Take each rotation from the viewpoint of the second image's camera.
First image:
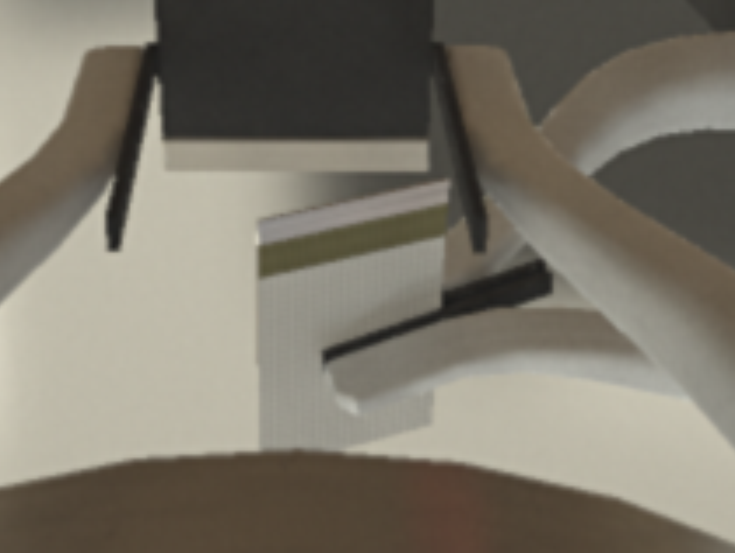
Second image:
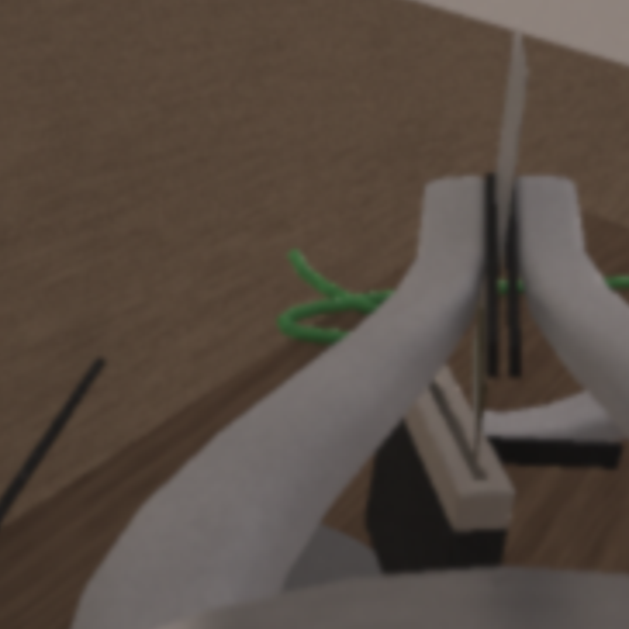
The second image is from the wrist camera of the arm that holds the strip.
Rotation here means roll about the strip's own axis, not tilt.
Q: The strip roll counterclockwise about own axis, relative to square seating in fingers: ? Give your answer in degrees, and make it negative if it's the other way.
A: +0.7
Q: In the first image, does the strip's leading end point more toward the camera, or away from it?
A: Toward
